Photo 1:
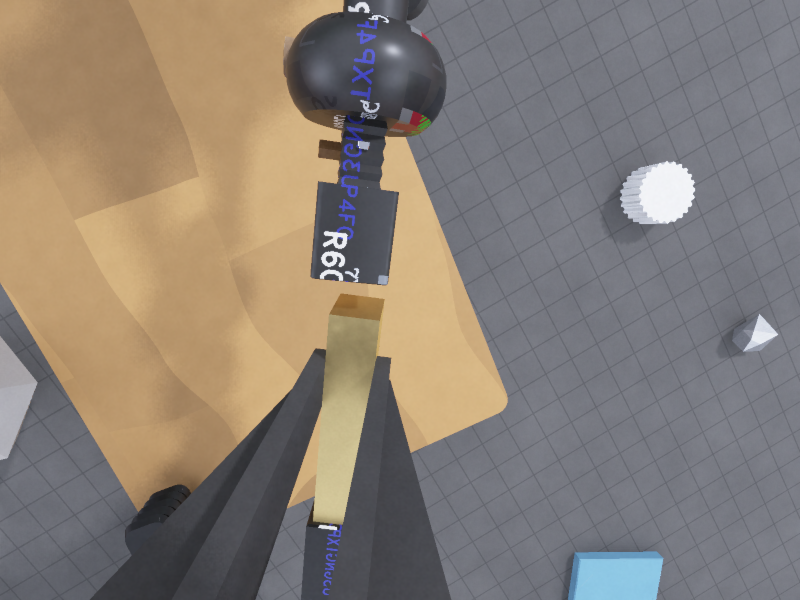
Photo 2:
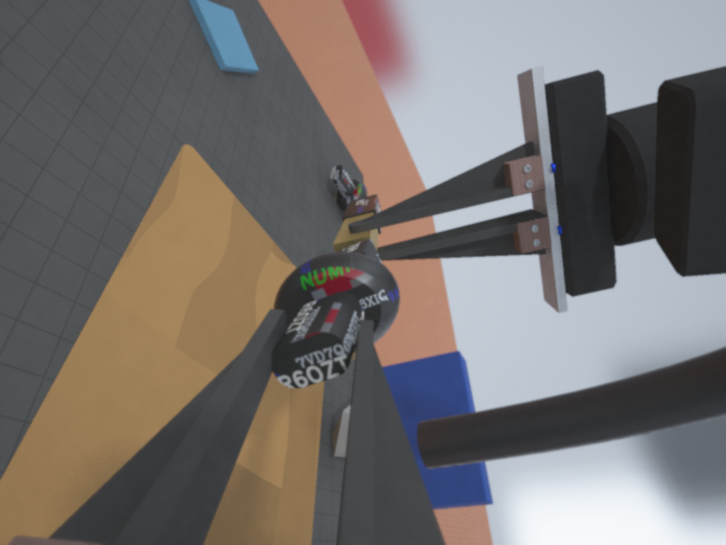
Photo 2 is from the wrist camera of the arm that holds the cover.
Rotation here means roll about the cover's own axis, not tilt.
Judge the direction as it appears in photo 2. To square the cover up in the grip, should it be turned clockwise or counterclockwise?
clockwise

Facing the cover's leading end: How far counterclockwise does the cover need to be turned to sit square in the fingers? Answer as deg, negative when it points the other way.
30.7
